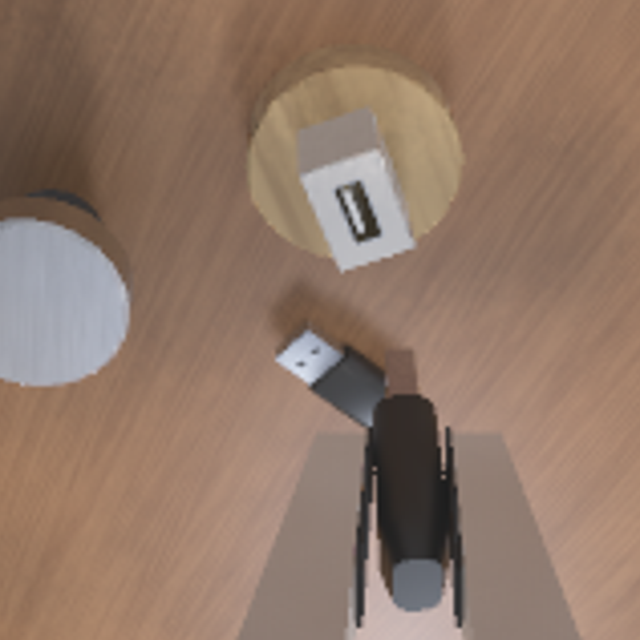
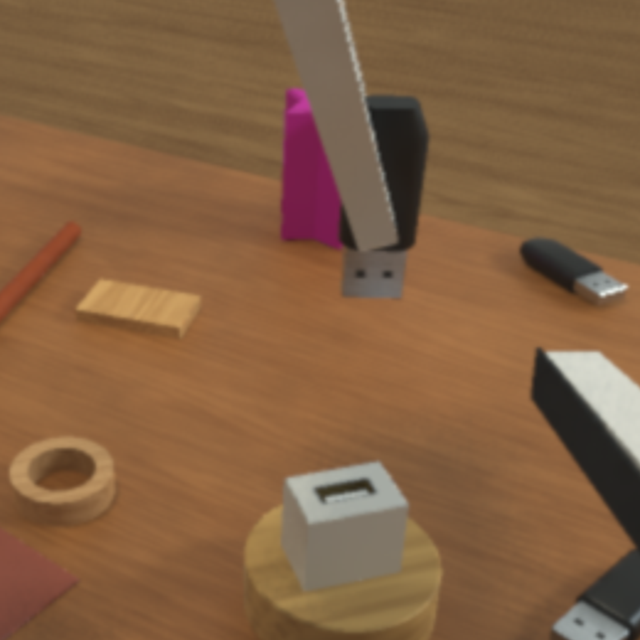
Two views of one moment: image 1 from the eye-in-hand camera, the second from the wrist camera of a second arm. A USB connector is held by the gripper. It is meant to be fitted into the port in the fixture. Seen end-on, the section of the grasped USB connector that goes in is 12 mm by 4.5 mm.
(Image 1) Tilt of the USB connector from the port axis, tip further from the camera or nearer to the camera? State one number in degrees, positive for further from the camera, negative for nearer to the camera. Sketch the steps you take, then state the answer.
If it were straight, the USB connector would be seen about 39° from end-on
It's seen about 39° from end-on
Its tail end leans 39 - 39 = 0°
So: 0
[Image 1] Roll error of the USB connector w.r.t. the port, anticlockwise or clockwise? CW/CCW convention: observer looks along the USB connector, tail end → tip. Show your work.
Across its tip, its midline runs from [384, 379] to [413, 378]
Matched to the port, that would run from [385, 382] to [413, 374]
So it's rolled about 17° clockwise
So: clockwise
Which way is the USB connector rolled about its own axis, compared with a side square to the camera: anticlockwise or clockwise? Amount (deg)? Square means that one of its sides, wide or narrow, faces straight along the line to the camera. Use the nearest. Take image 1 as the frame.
clockwise, 3°
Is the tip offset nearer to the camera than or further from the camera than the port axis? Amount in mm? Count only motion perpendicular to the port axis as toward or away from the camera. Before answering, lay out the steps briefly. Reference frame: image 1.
Image 1: tip at [399, 378], port at [358, 212]
Image 2: tip at [370, 292], port at [345, 490]
Let g be the gap along the axis, d the offset away from image 1's camera, and s the offset to the right in image 1
s ≈ 2.7 mm
In image 1 it looks 25.9 mm out along the axis: 0.49 g + 0.87 d - 0.01 s = 25.9
In image 2 it looks 39.6 mm out along the axis: 0.77 g + 0.15 d + 0.62 s = 39.6
Solving: g = 48.8 mm, d = 2.3 mm
So: further, 2.3 mm
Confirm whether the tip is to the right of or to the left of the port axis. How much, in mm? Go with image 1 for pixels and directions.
right, 2.7 mm
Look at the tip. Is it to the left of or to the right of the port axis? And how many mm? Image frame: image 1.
right, 2.7 mm
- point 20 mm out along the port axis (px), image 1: [366, 268]
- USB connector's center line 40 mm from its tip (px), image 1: [417, 580]
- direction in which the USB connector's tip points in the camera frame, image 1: [-0.06, -0.63, 0.77]
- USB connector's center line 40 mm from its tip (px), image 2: [391, 106]
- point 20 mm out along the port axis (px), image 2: [351, 417]
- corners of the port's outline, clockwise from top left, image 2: [313, 488], [367, 478], [377, 493], [322, 503]
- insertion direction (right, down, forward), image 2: [0.01, 0.87, 0.50]
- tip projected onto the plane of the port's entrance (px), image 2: [353, 482]
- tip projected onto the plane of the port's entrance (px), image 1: [374, 220]
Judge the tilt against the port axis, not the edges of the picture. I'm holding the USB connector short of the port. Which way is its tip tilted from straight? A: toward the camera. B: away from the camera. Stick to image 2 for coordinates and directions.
B
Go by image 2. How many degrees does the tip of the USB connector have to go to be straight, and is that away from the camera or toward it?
2°, toward the camera
